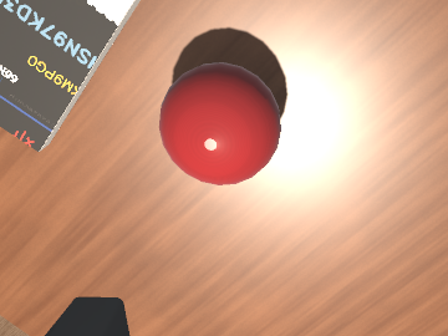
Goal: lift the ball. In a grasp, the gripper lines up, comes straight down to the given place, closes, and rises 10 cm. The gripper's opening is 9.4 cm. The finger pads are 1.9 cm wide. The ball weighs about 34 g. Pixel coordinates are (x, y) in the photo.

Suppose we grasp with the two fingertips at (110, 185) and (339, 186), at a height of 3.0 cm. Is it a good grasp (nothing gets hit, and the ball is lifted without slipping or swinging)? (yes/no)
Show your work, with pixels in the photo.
Way in: clear.
The fingers overlap it by 1.3 cm from their tips.
They meet a corner or a slope.
That's too steep for friction to hold.
Answer: no
